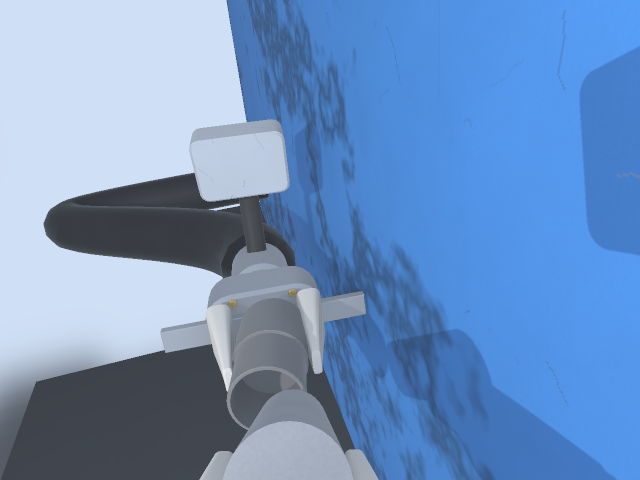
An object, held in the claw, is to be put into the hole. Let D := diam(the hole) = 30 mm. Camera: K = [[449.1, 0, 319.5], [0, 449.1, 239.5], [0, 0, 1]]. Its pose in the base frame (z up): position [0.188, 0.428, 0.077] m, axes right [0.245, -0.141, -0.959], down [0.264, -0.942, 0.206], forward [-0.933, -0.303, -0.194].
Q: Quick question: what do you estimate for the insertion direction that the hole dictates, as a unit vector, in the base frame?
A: [-0.98, 0.00, -0.19]
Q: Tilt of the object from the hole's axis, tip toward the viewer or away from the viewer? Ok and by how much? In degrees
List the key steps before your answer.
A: If it were straight, the object would be seen about 40° from end-on
It's seen about 8° from end-on
Its rear end leans 40 - 8 = 32° toward the viewer, so its tip points away from the viewer
So: Away, 32°
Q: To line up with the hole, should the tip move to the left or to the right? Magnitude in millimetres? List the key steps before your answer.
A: Tip at (292, 426), hole at (267, 401)
Gap along the axis ≈ 22.0 mm
Pushed straight in, it lands at (292, 388)
Its miss has a component of 24.9 px to the right
Scale that way ≈ 2.46 px/mm
Offset = 24.9 / 2.46 = 10.1 mm
So: Left, 10.1 mm
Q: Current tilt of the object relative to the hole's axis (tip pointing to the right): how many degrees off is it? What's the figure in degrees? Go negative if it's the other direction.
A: 2
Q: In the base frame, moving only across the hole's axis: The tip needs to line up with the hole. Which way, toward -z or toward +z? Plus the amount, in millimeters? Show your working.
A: Move to the right ≈ -10.1 mm, along [0.19, -0.21, -0.96]
Move away from the viewer ≈ 6.7 mm, along [-0.04, -0.98, 0.21]
z: -10.1 × -0.96 + 6.7 × 0.21 = 11.1 mm
So: +z, 11.1 mm
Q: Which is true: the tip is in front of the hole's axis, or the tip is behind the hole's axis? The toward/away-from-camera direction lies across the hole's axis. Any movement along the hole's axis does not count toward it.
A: In front
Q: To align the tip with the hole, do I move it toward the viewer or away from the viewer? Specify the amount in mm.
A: Away, 6.7 mm
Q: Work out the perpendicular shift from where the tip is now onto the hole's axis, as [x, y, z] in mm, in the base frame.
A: [-2.2, -4.5, 11.1]
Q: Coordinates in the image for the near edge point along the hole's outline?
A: (268, 370)
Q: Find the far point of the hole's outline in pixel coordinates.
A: (265, 432)
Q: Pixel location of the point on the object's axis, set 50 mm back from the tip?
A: (290, 457)
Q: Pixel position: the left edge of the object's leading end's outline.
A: (257, 425)
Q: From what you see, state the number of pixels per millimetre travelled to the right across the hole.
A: 2.5
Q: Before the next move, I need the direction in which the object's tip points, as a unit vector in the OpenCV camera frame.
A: [-0.05, 0.24, 0.97]
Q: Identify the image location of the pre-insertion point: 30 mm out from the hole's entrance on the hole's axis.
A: (262, 457)
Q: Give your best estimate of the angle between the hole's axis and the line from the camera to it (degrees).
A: 37°
